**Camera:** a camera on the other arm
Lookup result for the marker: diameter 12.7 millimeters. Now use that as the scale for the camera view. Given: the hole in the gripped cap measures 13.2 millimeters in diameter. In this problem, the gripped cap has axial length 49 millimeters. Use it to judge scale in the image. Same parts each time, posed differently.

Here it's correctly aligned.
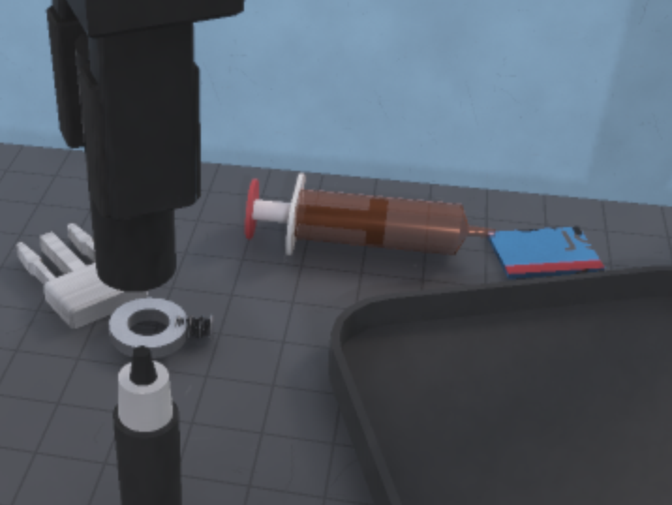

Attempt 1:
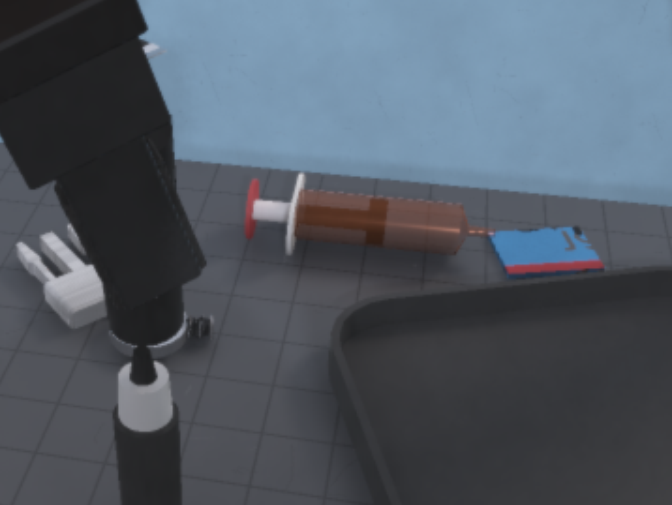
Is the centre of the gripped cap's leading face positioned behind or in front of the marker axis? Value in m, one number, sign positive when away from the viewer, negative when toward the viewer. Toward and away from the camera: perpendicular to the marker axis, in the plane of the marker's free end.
0.0007

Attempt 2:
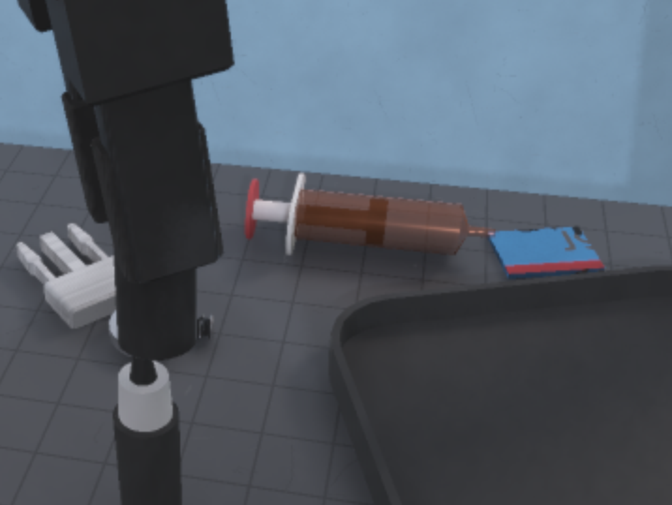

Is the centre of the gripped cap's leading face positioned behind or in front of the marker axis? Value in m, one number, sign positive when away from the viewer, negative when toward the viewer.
-0.0079

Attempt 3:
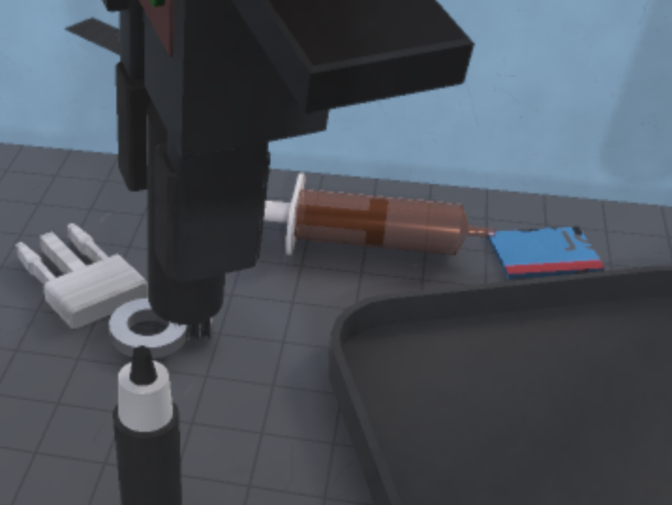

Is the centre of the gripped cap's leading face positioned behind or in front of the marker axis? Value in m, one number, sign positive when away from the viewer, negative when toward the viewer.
0.0050

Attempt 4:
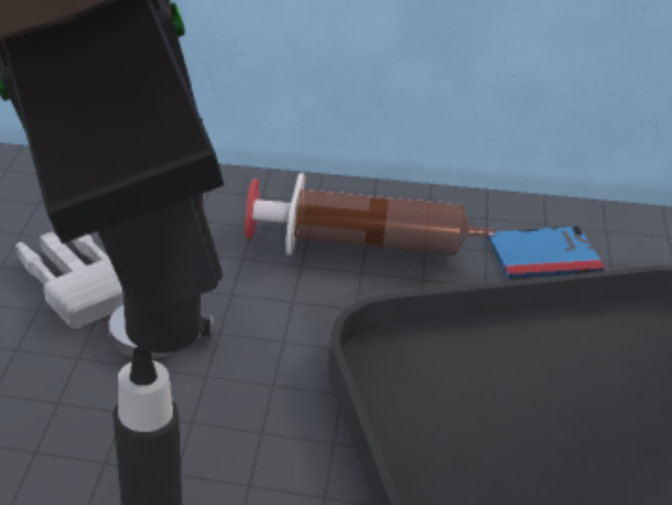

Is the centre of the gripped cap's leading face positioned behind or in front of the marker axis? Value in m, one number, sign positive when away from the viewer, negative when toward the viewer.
0.0003

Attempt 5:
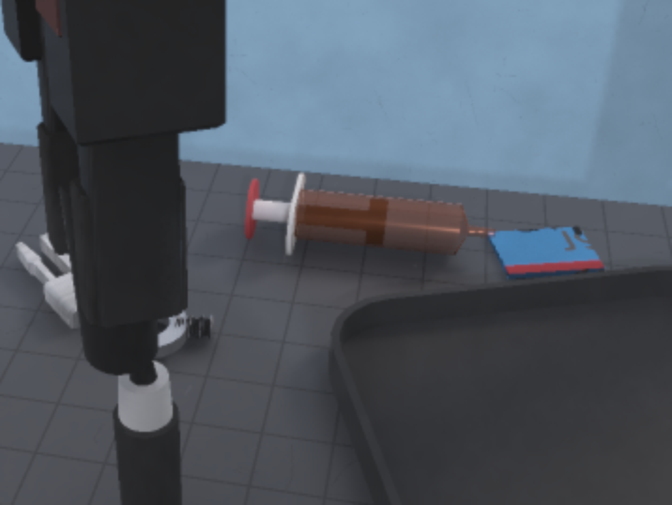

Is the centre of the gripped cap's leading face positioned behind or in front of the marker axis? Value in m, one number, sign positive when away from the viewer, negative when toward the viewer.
-0.0010

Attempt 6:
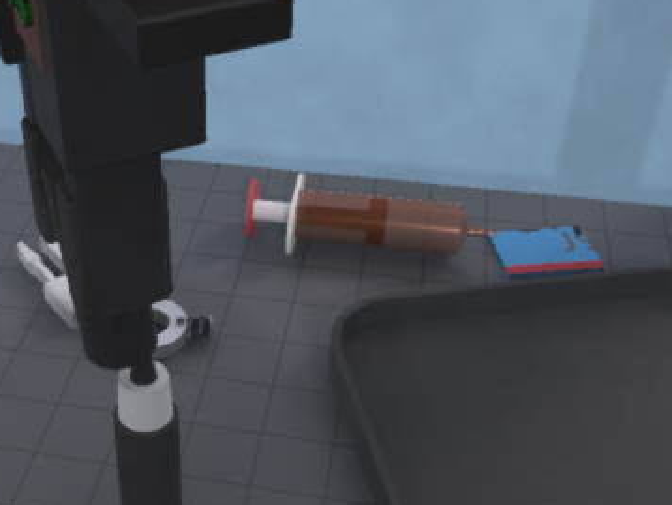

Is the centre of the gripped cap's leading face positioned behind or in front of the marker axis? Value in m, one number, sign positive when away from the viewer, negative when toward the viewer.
0.0019
